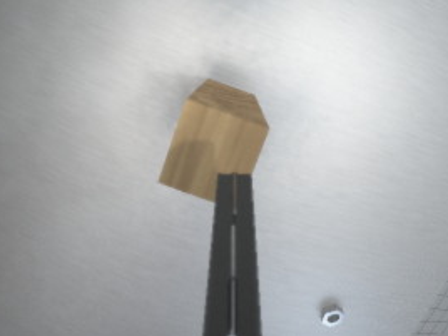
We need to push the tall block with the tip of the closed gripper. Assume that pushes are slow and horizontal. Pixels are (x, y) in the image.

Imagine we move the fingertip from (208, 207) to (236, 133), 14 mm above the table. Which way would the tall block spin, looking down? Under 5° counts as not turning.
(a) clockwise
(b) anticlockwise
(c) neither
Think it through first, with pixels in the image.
In the image, it goes mostly up.
The center of mass is at (218, 128). Projected to the push's height, it's at (221, 115).
The push's line passes right of the center of mass.
Pushing up, right of the center of mass, turns it counterclockwise.
Answer: b
